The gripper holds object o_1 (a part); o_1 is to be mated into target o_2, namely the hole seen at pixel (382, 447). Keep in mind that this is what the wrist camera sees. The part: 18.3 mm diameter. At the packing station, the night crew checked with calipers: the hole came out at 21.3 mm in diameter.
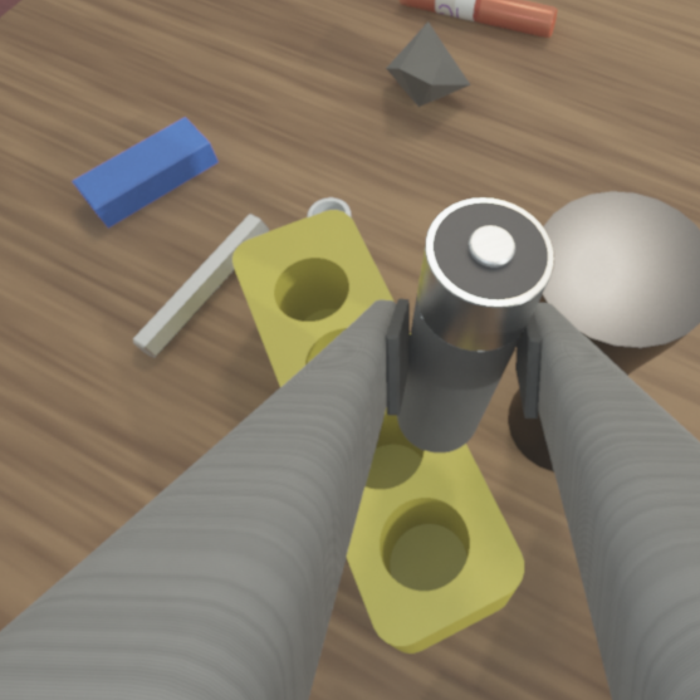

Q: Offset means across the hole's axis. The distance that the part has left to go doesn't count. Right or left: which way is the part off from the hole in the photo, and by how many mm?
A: Right, 14.2 mm
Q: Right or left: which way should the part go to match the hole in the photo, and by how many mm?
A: Left, 14.2 mm
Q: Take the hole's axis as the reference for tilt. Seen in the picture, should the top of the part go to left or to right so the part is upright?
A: left
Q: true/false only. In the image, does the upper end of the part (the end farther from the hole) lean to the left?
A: false
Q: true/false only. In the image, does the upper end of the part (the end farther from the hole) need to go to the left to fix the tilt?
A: true
